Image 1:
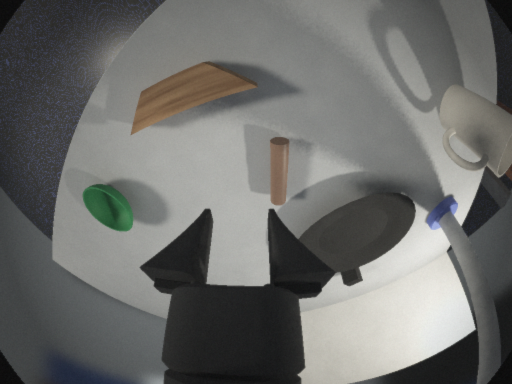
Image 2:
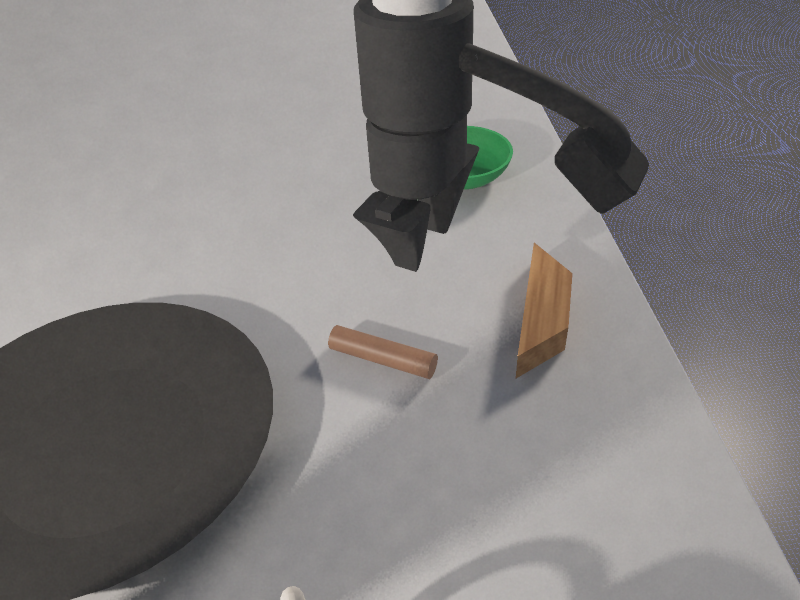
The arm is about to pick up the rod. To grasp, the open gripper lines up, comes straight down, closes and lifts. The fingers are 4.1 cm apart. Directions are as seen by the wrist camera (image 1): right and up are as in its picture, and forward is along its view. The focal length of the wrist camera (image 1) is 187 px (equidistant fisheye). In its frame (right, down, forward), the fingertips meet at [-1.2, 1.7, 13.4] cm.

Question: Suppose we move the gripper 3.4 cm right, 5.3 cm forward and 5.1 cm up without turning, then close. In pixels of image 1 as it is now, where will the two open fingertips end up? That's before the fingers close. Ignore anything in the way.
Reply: [257, 158] and [296, 158]

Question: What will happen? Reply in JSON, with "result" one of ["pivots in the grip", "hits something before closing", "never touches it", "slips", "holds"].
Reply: {"result": "holds"}
